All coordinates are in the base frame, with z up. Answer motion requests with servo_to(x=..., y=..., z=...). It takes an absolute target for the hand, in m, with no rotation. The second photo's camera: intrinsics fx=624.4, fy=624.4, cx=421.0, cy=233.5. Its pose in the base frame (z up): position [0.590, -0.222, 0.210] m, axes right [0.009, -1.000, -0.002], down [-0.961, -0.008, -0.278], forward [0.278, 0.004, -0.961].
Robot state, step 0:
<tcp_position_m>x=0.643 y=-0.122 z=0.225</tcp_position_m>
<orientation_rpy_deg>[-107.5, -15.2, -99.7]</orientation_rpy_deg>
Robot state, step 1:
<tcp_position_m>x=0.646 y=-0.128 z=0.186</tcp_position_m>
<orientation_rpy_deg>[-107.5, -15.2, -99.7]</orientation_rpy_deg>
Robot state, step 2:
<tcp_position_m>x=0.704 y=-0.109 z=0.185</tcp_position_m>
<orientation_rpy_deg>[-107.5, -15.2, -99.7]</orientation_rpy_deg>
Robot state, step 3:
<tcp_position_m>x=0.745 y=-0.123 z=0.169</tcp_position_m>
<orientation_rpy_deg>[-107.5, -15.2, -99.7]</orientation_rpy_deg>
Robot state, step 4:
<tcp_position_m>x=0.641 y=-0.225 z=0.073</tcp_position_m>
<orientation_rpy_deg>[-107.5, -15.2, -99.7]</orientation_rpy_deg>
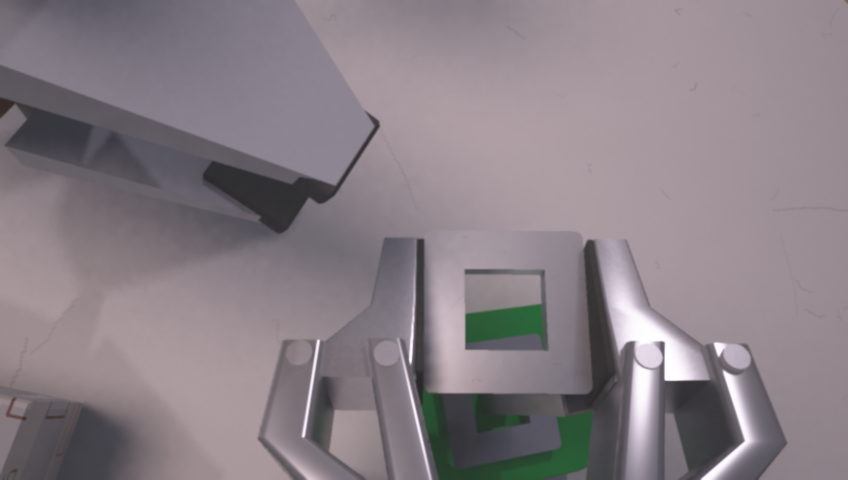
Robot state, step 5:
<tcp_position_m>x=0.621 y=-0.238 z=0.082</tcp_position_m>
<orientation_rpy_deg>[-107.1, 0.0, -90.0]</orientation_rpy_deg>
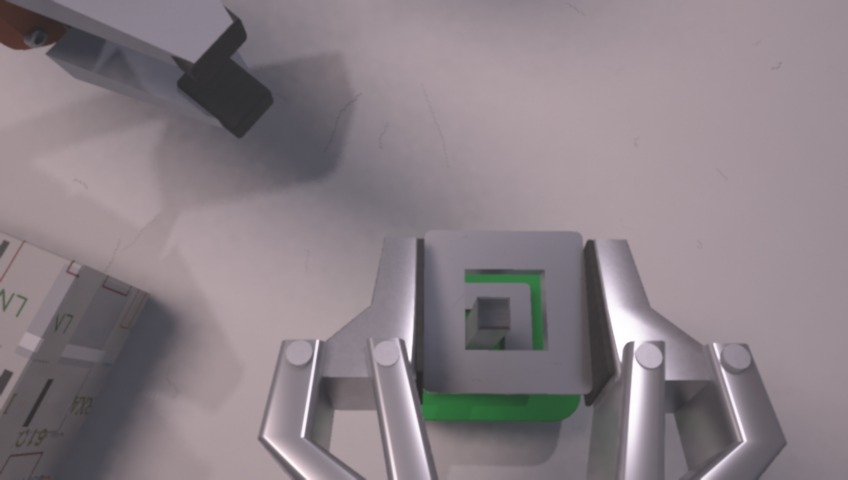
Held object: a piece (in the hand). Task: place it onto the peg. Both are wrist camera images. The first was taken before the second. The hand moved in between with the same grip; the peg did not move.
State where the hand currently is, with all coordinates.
x=0.621 y=-0.238 z=0.082
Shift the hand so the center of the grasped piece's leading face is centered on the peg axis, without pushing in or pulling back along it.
servo_to(x=0.623, y=-0.238, z=0.082)
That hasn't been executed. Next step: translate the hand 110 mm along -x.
servo_to(x=0.511, y=-0.238, z=0.082)
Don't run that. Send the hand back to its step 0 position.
servo_to(x=0.643, y=-0.122, z=0.225)
